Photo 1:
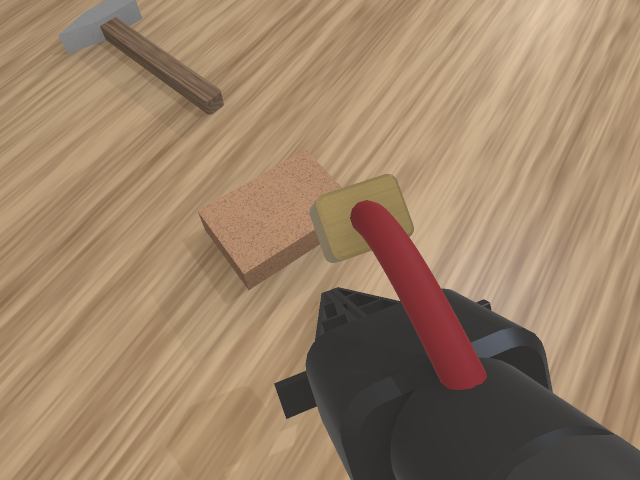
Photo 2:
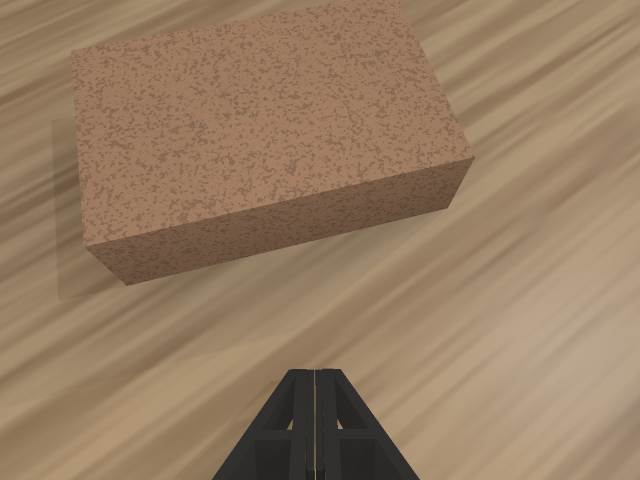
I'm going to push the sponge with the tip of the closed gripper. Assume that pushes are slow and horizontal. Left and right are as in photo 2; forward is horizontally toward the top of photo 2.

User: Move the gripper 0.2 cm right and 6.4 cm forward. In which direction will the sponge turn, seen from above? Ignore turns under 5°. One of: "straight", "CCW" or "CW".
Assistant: CCW
